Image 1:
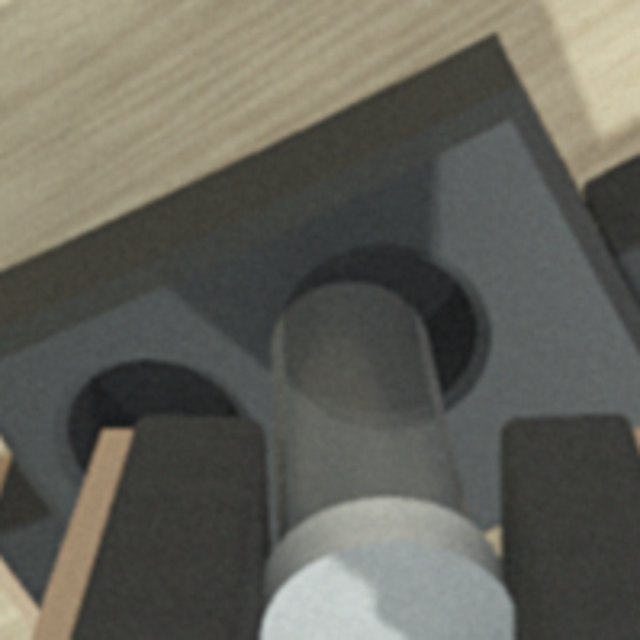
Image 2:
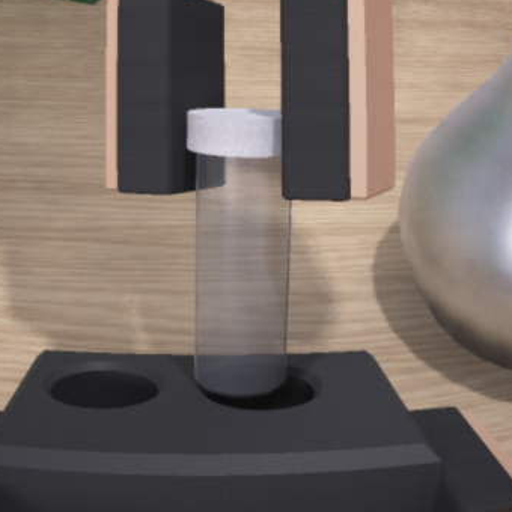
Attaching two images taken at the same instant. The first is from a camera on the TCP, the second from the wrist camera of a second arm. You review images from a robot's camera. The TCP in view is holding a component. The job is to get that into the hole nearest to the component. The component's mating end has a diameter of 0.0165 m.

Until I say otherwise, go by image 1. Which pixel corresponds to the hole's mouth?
(385, 339)
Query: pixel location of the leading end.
(349, 346)
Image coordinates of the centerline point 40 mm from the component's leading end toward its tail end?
(380, 571)
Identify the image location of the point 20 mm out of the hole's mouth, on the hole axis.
(395, 431)
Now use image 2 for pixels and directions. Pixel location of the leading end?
(239, 379)
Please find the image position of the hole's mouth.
(260, 384)
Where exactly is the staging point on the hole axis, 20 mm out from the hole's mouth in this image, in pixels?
(261, 281)
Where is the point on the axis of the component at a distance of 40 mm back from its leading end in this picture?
(244, 166)
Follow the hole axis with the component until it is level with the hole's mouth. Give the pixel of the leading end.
(239, 382)
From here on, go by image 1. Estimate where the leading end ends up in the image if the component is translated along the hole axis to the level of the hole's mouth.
(349, 344)
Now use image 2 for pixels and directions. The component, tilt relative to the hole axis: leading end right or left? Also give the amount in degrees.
Left, 1°
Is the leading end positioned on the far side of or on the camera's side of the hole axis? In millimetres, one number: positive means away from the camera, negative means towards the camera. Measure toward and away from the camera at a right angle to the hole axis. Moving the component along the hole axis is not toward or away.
1.2
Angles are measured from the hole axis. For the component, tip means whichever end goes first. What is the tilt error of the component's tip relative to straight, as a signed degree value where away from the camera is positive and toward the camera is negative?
+3°
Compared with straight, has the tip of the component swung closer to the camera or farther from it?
farther
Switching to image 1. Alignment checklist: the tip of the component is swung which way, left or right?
left
